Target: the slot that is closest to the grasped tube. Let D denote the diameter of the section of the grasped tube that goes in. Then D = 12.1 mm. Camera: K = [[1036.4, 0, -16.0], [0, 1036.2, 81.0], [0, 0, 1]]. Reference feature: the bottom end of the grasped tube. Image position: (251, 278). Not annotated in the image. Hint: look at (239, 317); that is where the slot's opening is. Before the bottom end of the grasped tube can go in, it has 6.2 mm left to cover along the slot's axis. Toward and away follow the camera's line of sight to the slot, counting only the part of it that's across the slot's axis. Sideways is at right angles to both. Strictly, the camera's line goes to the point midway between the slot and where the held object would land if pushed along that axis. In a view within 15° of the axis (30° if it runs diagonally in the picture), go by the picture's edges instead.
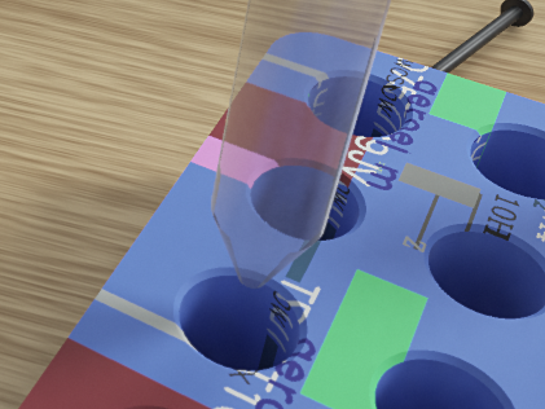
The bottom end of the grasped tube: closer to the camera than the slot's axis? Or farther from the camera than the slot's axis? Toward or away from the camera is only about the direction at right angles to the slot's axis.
farther

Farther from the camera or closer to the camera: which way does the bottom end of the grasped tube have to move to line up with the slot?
closer

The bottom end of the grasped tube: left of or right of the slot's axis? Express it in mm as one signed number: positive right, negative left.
+0.3

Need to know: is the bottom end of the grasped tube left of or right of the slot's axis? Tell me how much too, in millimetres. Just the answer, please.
right, 0.3 mm
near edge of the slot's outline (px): (228, 363)
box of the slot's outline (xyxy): [179, 271, 300, 366]
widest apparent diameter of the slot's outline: 124 px
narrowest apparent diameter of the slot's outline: 91 px
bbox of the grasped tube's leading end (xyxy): [238, 268, 265, 288]
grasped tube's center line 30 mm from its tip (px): (301, 71)
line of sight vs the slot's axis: 40°
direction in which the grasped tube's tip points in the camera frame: [0.00, 0.78, 0.63]
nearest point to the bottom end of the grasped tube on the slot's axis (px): (247, 282)
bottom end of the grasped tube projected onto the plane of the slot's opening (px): (243, 312)
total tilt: 0°
